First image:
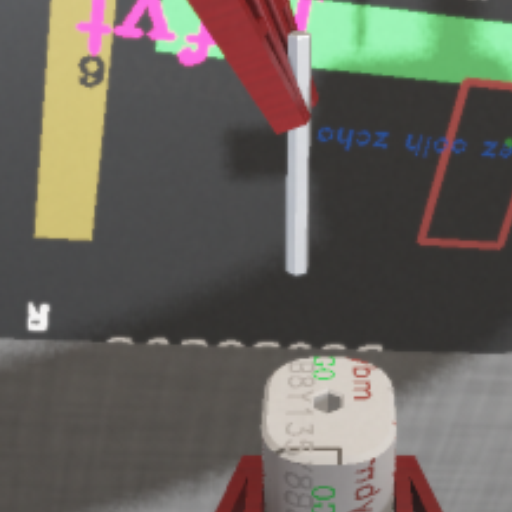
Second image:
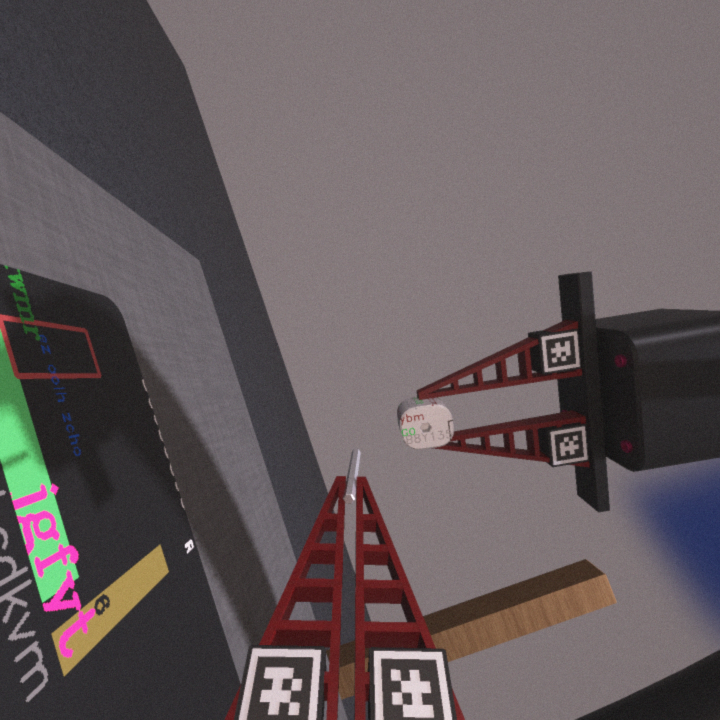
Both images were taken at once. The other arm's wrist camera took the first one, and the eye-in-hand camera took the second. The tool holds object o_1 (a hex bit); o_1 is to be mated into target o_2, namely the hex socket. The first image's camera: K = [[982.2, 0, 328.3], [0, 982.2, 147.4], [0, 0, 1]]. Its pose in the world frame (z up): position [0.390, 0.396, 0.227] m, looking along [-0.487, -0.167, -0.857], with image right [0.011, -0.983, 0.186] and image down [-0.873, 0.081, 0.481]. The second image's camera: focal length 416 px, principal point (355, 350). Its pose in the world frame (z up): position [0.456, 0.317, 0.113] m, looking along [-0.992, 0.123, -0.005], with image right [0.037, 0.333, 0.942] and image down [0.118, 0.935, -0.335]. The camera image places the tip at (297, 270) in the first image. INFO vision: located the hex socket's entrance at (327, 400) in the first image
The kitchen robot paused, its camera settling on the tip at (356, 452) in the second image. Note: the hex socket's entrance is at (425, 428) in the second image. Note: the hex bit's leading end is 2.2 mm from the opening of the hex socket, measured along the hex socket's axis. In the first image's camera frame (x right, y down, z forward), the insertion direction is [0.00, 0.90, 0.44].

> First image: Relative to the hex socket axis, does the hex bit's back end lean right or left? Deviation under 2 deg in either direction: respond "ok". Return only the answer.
ok
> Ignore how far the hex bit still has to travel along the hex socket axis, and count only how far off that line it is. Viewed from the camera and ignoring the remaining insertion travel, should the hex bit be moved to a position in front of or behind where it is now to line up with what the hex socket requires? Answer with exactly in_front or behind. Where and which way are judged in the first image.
in_front
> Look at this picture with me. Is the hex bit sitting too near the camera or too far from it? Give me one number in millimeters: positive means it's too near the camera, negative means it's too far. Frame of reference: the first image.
-29.2 mm
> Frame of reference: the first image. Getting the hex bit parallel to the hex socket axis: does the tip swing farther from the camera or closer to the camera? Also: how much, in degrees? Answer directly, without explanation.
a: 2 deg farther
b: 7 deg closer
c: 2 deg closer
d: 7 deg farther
a
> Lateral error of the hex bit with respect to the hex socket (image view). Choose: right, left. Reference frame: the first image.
Left
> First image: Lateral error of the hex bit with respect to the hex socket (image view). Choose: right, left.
Left
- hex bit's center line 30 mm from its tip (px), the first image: (299, 97)
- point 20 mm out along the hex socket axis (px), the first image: (327, 277)
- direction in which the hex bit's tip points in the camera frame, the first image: [-0.02, 0.92, 0.40]
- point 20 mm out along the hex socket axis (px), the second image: (434, 446)
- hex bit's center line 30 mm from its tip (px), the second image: (350, 484)
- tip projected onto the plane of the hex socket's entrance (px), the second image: (356, 450)
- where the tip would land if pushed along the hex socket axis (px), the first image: (297, 281)
